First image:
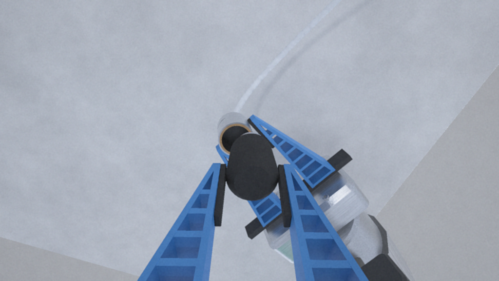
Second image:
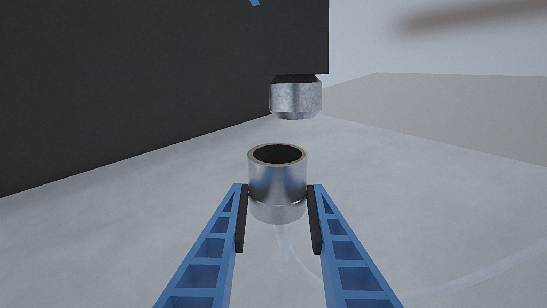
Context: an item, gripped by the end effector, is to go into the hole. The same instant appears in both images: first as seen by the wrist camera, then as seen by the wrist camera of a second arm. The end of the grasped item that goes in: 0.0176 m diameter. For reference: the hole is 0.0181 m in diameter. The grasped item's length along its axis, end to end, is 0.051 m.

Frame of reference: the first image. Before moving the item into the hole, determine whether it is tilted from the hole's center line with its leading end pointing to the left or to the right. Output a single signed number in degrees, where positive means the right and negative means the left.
5.3
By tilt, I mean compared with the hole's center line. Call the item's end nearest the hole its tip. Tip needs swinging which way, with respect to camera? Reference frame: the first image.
Toward the camera.
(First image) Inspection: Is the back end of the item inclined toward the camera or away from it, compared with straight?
The back end is inclined 8.5° toward the camera.
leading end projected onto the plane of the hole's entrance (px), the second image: (294, 157)
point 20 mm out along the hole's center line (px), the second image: (277, 99)
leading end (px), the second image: (295, 117)
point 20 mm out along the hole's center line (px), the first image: (239, 153)
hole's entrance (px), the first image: (236, 139)
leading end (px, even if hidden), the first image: (251, 146)
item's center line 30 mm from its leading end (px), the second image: (294, 22)
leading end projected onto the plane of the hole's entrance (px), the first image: (247, 137)
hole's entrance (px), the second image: (277, 153)
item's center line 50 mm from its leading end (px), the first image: (252, 181)
